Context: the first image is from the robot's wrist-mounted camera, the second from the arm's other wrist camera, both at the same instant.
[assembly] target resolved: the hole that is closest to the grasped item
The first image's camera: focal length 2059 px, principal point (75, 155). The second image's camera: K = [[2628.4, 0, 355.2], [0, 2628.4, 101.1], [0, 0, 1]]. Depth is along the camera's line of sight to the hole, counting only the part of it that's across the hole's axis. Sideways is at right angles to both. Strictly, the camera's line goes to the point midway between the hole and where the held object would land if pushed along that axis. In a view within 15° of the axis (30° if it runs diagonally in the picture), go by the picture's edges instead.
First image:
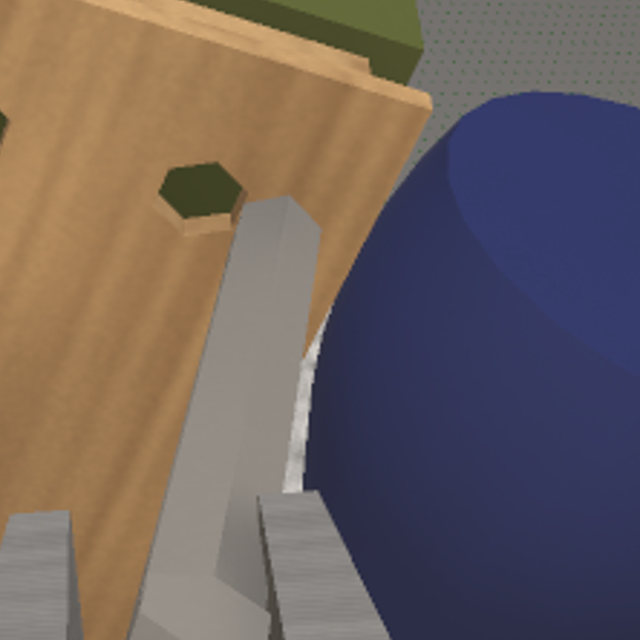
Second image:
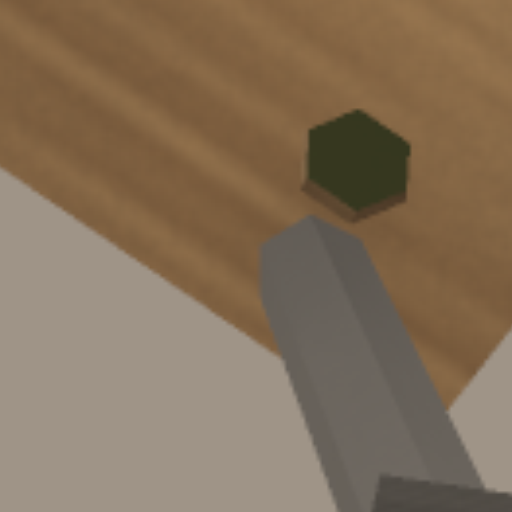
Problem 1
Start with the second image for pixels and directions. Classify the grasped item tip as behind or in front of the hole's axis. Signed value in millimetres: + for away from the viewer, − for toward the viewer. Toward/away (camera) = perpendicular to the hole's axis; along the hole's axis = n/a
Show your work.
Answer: The second image: tip at (309, 267), hole at (354, 166)
The first image: tip at (276, 234), hole at (200, 199)
Let g be the gap along the axis, d the offset away from the second image's camera, and s the offset to the right in the second image
s ≈ -0.1 mm
In the second image it looks 6.4 mm out along the axis: 0.37 g + 0.93 d = 6.4
In the first image it looks 2.6 mm out along the axis: 0.58 g + 0.12 d - 0.81 s = 2.6
Solving: g = 3.2 mm, d = 5.6 mm
Answer: 5.6
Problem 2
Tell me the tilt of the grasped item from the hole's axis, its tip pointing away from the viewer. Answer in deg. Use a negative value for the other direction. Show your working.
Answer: Tip at (309, 267)
20 mm back along its center line: (367, 402)
If it were straight, that would be at (246, 414)
The difference has a component of 51.1 px toward the viewer
At about 17.8 px/mm, that's 51.1 / 17.8 = 2.9 mm
Its tail end leans asin(2.9 / 20) = 8° that way, so its tip points away from the viewer
Answer: 8
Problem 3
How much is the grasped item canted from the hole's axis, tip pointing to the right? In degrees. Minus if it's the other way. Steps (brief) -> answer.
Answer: Tip at (309, 267)
20 mm back along its center line: (367, 402)
If it were straight, that would be at (246, 414)
The difference has a component of 106.9 px to the right
At about 19.79 px/mm, that's 106.9 / 19.79 = 5.4 mm
Its tail end leans asin(5.4 / 20) = 16° that way, so its tip points to the left
Answer: -16
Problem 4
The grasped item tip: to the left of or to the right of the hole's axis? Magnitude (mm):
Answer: left, 0.1 mm
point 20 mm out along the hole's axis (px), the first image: (200, 375)
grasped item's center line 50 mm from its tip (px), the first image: (207, 568)
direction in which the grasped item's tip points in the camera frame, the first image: [0.16, -0.30, 0.94]
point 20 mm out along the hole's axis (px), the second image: (297, 298)
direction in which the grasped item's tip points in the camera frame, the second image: [-0.16, -0.28, 0.95]
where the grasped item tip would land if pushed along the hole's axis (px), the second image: (318, 247)
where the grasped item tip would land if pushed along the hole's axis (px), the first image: (274, 209)
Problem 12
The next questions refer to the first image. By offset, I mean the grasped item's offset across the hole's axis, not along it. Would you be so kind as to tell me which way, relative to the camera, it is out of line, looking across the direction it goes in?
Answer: Away from the camera
